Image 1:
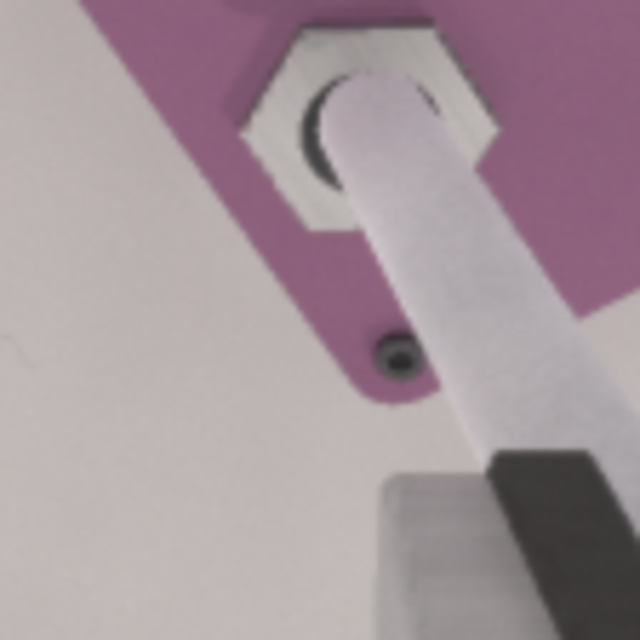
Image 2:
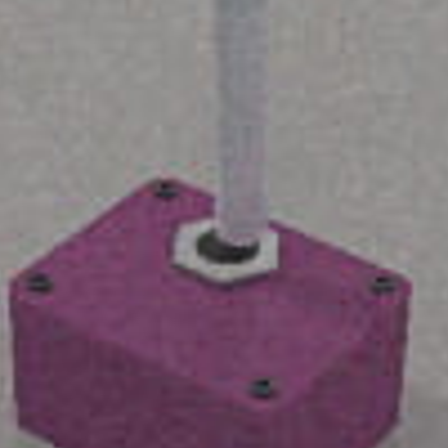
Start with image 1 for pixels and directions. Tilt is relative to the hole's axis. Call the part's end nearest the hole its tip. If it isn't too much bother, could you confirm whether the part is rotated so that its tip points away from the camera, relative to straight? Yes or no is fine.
Yes

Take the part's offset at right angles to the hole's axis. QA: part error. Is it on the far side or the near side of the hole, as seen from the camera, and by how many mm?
Near side, 5.0 mm

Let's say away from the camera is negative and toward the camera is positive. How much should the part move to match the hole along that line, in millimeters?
-5.0 mm

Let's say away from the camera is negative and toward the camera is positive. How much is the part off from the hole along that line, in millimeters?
+5.0 mm

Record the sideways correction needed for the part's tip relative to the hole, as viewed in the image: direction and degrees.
Right, 7°

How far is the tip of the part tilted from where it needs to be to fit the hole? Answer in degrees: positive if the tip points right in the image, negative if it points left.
-7°
